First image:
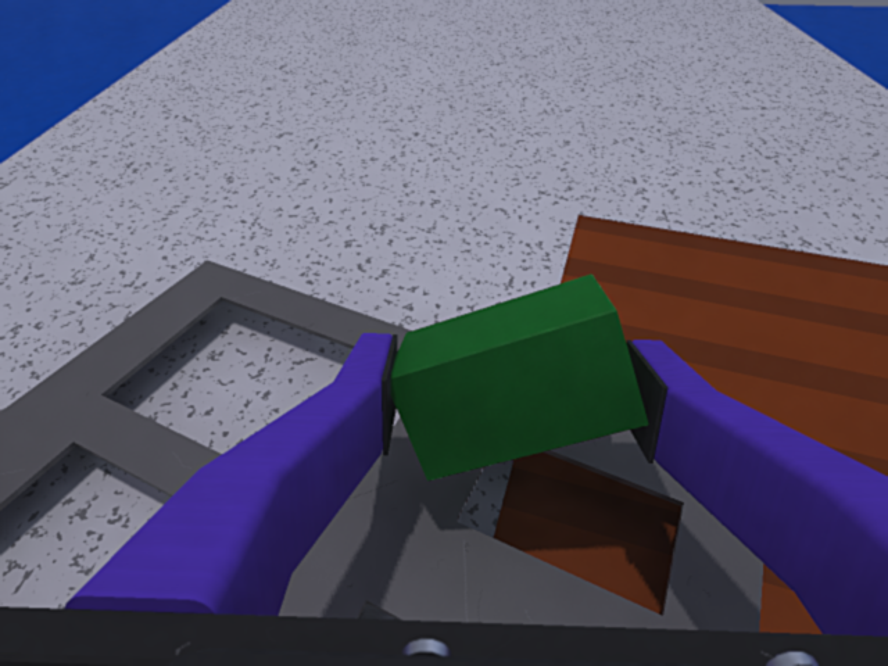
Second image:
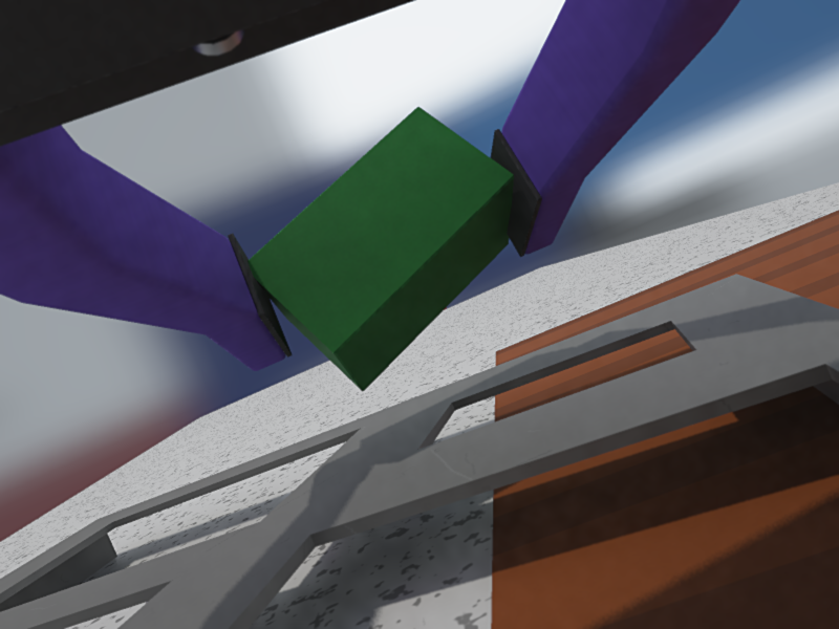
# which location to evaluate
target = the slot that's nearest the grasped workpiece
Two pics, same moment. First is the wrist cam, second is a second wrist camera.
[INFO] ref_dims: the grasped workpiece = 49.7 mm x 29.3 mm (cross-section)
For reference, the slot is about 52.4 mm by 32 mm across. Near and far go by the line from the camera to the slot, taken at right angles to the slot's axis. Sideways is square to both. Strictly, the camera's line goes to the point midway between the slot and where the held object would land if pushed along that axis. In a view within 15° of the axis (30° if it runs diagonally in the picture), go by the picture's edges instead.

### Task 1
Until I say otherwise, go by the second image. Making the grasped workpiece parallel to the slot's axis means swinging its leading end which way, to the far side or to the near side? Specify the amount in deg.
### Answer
Far side, 19 deg
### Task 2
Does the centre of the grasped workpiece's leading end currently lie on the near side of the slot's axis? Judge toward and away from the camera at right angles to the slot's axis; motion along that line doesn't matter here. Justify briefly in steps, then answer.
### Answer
The second image: leading end at (434, 291), slot at (552, 380)
The first image: leading end at (529, 422), slot at (571, 511)
Let g be the gap along the axis, d the offset away from the second image's camera, and s the offset to the right in the second image
s ≈ -14.9 mm
In the second image it looks 26.4 mm out along the axis: 0.98 g + 0.21 d + 0.01 s = 26.4
In the first image it looks 15.9 mm out along the axis: 0.52 g + 0.84 d + 0.16 s = 15.9
Solving: g = 25.9 mm, d = 5.8 mm
So: No
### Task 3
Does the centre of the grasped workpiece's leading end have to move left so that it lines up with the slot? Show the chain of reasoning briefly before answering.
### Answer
Leading end at (434, 291), slot at (552, 380)
Gap along the axis ≈ 26.0 mm
Pushed straight in, it lands at (483, 403)
Its miss has a component of 72.2 px left
Scale that way ≈ 4.86 px/mm
Offset = 72.2 / 4.86 = 14.9 mm
So: No
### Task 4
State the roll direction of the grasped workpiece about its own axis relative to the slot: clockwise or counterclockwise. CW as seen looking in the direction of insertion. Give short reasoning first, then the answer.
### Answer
Across its leading end, its midline runs from (351, 374) to (510, 214)
Matched to the slot, that would run from (368, 379) to (505, 196)
So it's rolled about 25° counterclockwise
So: Counterclockwise
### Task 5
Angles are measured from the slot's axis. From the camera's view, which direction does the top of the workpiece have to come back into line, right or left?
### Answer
Right
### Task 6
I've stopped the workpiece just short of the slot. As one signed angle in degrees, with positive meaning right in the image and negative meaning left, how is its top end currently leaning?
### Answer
-26°
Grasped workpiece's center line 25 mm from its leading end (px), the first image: (497, 330)
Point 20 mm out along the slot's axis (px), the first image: (585, 469)
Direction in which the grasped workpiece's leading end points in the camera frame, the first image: [0.34, 0.89, 0.29]
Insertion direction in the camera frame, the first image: [0.00, 0.73, 0.68]
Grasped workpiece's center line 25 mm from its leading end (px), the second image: (353, 222)
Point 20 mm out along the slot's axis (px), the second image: (512, 289)
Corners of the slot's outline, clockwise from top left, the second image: (451, 402), (671, 320), (696, 350), (417, 449)
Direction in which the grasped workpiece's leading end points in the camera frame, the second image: [0.72, 0.62, -0.32]
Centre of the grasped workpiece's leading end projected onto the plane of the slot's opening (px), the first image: (518, 480)
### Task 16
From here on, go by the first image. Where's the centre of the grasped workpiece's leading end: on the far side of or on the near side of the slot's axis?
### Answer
Far side
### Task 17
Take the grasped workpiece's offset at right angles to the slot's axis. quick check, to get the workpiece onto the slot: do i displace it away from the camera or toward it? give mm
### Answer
toward the camera, 4.2 mm
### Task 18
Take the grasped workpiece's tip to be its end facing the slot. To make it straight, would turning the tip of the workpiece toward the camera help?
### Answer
No
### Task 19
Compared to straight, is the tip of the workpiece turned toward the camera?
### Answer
Yes
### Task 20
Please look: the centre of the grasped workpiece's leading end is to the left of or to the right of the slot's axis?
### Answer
Left
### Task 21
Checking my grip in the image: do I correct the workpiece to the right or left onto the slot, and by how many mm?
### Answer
Right, 15.4 mm
